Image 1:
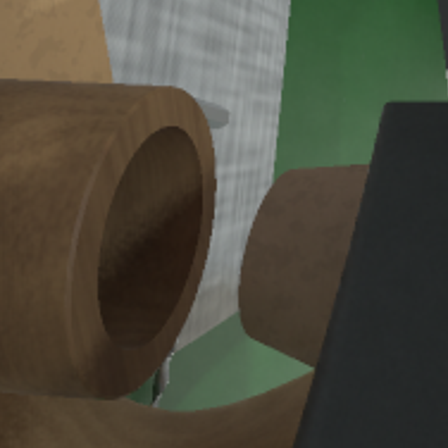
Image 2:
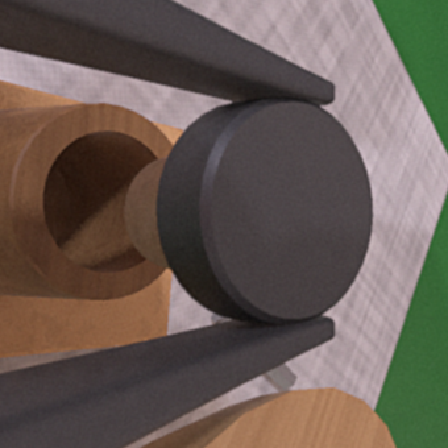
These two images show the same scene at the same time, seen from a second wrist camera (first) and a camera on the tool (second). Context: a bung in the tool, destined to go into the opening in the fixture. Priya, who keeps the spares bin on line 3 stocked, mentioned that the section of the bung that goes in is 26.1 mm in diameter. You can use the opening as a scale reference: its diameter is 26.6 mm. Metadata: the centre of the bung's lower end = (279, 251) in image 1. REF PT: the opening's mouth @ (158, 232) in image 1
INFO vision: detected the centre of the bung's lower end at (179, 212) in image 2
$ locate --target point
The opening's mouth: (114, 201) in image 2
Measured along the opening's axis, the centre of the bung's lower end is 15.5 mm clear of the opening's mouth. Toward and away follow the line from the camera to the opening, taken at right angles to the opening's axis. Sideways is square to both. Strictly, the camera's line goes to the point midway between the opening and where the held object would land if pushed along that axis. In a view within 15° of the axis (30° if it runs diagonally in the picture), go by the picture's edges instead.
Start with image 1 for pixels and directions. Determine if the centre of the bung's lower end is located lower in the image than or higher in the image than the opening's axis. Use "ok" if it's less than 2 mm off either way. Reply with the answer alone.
ok
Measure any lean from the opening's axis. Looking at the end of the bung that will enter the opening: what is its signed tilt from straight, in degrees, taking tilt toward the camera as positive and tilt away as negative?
-6°
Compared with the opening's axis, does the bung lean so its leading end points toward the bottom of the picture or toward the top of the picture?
Up
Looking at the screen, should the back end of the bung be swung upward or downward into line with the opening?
upward
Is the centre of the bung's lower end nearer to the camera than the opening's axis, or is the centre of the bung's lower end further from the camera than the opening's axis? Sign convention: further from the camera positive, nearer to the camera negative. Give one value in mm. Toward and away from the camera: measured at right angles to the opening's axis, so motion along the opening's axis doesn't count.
+2
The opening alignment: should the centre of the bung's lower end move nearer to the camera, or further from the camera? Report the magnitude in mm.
Nearer, 2 mm
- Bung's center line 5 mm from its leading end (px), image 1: (316, 257)
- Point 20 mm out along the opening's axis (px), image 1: (312, 241)
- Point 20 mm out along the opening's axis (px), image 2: (199, 201)
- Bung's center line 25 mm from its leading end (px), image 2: (281, 210)
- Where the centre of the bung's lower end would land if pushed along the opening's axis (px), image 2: (114, 212)
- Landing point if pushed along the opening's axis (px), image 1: (161, 243)
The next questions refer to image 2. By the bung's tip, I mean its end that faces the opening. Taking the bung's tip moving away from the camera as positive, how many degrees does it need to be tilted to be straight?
-8°
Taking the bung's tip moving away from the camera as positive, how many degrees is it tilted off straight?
8°
